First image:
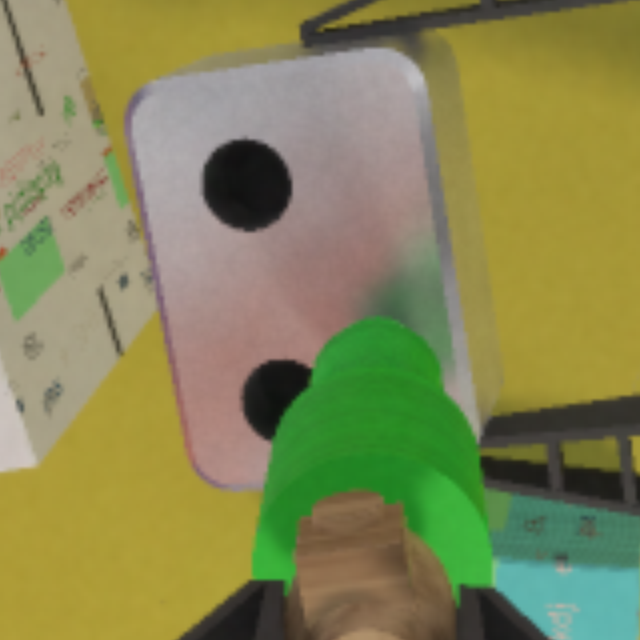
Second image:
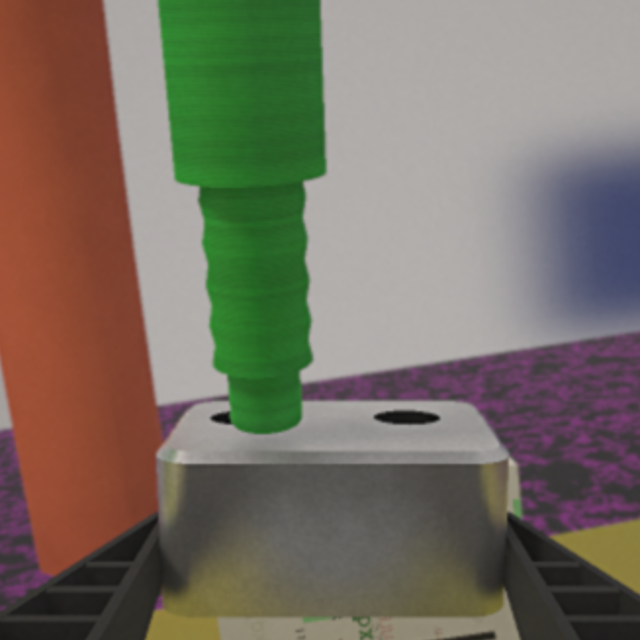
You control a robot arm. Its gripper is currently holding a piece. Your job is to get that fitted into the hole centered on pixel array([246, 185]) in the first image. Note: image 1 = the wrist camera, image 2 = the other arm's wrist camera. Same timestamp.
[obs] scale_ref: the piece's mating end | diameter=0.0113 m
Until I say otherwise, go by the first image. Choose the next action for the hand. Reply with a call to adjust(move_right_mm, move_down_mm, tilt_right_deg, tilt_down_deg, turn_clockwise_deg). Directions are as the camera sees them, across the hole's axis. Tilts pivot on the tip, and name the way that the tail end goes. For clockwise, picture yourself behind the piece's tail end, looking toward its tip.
adjust(-17.0, -20.6, -10, 0, 0)
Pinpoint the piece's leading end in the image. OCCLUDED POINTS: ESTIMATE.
[377, 360]
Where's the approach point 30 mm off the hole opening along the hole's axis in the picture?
[175, 238]
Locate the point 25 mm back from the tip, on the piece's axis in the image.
[375, 425]
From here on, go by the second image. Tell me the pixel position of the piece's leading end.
[266, 420]
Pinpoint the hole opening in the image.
[406, 417]
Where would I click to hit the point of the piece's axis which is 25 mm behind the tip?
[256, 265]
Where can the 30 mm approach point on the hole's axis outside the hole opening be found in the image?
[409, 241]
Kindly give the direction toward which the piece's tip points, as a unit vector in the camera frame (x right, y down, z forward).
[0.03, 0.93, 0.37]
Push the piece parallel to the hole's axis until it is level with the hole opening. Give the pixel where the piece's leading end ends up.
[267, 436]
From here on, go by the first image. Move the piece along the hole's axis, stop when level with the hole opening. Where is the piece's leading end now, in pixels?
[381, 354]
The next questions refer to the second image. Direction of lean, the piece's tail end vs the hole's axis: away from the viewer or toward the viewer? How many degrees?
10° toward
